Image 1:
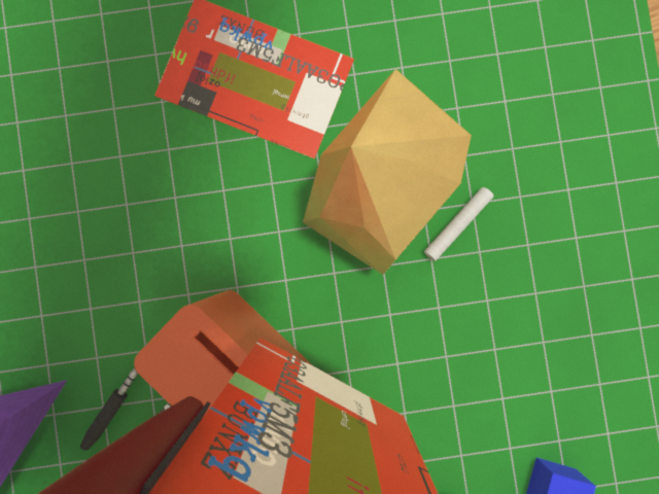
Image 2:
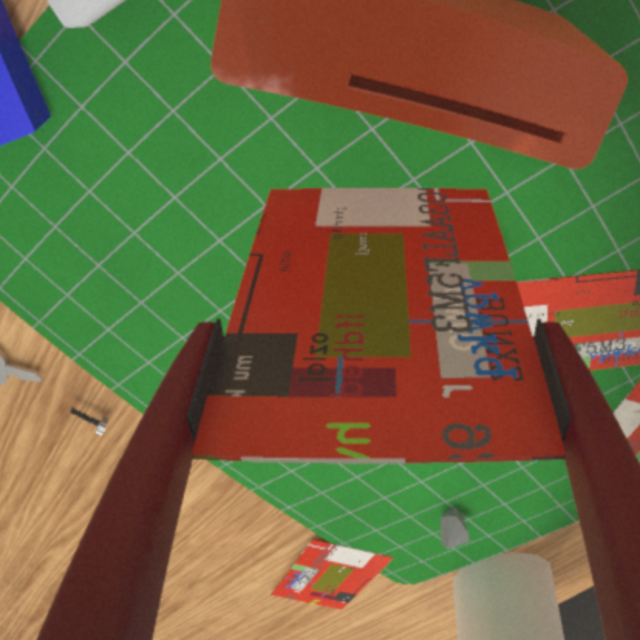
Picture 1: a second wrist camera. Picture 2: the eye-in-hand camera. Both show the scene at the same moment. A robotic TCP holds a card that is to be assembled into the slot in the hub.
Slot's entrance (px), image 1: x=254, y=389
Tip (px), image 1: x=331, y=377
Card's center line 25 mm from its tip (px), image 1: x=332, y=410
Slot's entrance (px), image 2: x=460, y=109
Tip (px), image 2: x=378, y=189
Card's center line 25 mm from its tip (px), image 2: x=378, y=239
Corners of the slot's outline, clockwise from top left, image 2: x=351, y=75, x=564, y=134, x=560, y=144, x=348, y=86
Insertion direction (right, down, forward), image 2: [-0.01, -0.63, 0.78]
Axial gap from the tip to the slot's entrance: 7.6 mm
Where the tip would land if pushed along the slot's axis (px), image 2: x=378, y=175
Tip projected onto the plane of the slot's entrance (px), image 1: x=331, y=370
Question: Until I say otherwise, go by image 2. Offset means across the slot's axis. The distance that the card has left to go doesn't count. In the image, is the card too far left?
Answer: Yes
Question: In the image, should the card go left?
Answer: No
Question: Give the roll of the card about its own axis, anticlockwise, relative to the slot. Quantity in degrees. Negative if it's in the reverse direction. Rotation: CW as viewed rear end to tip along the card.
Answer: 15
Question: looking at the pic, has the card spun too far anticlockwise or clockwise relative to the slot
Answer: anticlockwise
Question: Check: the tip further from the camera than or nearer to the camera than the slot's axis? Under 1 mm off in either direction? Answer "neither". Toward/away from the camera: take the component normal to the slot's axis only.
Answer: Further
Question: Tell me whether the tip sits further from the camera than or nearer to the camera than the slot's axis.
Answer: Further
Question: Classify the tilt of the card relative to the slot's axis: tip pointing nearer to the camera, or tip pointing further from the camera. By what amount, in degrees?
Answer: 1° further
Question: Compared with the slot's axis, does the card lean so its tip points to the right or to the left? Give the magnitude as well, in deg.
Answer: 0°
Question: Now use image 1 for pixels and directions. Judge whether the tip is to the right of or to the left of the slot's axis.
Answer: Right
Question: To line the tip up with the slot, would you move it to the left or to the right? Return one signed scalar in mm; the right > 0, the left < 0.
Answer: -24.1
